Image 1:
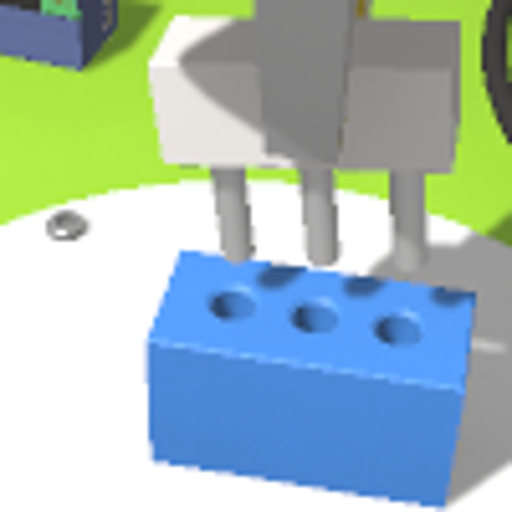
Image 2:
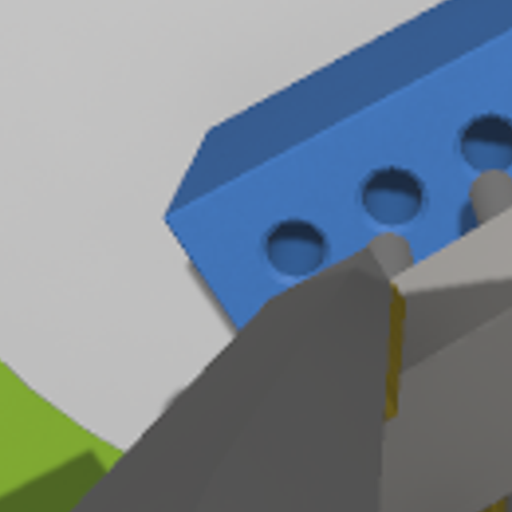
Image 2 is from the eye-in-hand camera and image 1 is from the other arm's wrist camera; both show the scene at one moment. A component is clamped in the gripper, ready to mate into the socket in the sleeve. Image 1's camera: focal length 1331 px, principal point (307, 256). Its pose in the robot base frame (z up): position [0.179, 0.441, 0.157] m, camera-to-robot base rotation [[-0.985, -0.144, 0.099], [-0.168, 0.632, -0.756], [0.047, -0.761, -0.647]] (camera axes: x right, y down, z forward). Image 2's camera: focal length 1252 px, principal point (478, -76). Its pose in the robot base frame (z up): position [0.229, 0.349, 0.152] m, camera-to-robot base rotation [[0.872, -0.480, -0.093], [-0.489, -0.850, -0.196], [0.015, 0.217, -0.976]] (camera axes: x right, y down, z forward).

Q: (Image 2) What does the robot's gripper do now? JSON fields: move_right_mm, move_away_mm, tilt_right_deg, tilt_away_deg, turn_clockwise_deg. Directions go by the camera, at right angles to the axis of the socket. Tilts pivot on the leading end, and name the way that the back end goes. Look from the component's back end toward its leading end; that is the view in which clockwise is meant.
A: {"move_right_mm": -0.2, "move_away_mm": -0.9, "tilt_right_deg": -7, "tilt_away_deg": 3, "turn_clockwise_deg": 0}
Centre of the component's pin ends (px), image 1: (323, 256)
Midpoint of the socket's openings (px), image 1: (315, 314)
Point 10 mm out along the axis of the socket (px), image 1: (319, 261)
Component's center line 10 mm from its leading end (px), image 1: (318, 196)
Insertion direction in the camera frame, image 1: [-0.05, 0.76, 0.65]
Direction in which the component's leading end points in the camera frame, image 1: [0.07, 0.80, 0.60]
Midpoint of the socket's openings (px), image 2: (391, 201)
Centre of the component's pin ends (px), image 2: (387, 255)
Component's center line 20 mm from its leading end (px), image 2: (406, 361)
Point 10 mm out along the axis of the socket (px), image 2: (386, 245)
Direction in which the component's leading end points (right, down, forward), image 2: [-0.15, -0.19, 0.97]
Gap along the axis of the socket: 10.2 mm
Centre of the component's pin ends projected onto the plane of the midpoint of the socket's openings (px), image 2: (393, 209)
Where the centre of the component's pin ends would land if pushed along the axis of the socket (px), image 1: (319, 311)
